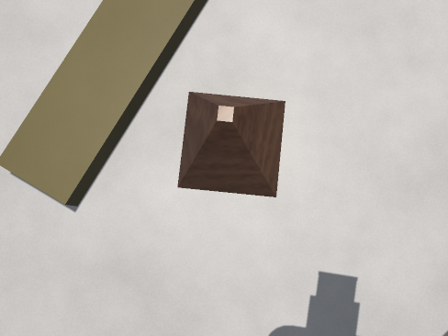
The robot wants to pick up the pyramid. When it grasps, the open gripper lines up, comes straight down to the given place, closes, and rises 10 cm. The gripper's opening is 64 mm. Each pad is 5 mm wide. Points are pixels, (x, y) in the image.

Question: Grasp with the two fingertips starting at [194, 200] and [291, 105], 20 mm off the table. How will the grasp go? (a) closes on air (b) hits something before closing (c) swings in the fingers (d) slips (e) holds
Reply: d
